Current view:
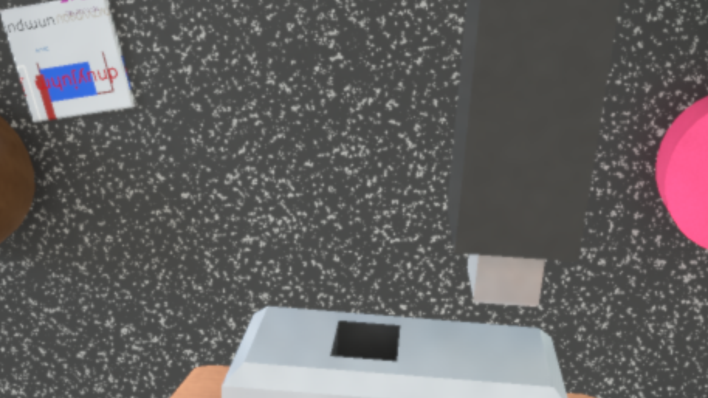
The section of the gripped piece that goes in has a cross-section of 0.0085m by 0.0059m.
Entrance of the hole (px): (366, 340)
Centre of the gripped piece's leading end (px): (501, 288)
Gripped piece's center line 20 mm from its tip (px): (529, 66)
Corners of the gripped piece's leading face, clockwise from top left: (468, 272), (525, 276), (536, 306), (474, 302)
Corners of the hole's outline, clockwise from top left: (338, 320), (400, 325), (397, 361), (329, 356)
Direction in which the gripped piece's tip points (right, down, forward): [-0.08, 0.89, 0.45]
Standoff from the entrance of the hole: 6.0 mm
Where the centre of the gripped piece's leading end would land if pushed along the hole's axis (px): (493, 347)

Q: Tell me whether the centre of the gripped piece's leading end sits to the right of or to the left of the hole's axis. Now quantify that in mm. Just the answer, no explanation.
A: Right, 12.2 mm

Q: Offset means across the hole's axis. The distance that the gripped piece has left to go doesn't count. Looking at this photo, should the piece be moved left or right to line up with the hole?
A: It should be moved left.

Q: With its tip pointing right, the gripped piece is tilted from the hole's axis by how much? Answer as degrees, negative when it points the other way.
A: 0

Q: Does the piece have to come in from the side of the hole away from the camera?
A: Yes

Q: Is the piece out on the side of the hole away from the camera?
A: Yes
